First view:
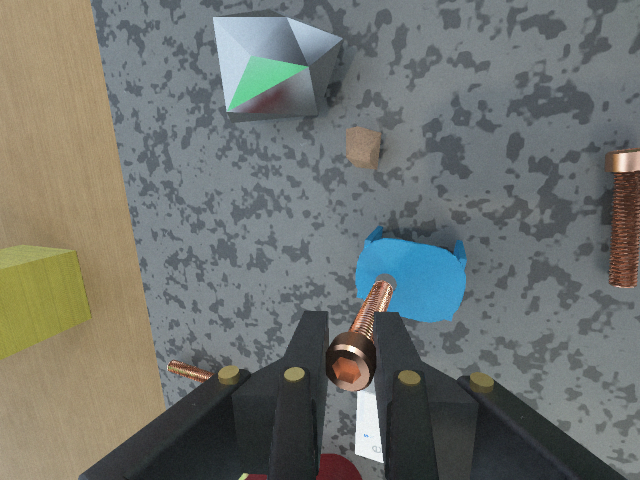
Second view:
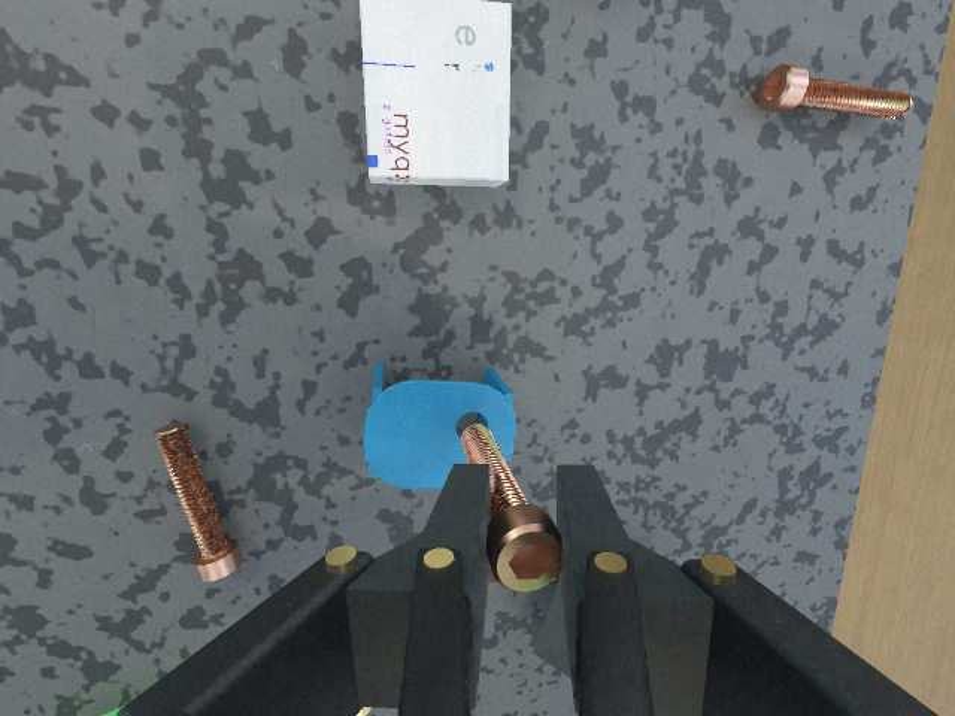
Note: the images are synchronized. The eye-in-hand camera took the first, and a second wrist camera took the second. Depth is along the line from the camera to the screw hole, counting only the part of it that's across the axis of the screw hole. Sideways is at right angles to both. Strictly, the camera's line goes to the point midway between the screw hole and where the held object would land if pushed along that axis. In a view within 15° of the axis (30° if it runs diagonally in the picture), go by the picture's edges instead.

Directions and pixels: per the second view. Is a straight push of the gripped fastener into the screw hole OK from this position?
Yes. It's lined up and straight, so guide it straight in.
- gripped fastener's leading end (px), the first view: [382, 289]
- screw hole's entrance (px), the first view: [385, 283]
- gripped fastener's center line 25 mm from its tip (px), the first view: [371, 314]
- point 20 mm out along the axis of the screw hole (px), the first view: [377, 300]
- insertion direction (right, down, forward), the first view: [0.34, -0.25, 0.91]
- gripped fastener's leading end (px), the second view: [476, 437]
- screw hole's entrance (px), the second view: [472, 427]
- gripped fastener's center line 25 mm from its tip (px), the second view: [492, 474]
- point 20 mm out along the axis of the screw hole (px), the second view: [483, 452]
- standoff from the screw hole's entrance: 8.2 mm
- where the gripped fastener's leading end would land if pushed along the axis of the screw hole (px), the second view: [471, 427]
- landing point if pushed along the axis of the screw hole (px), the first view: [385, 283]
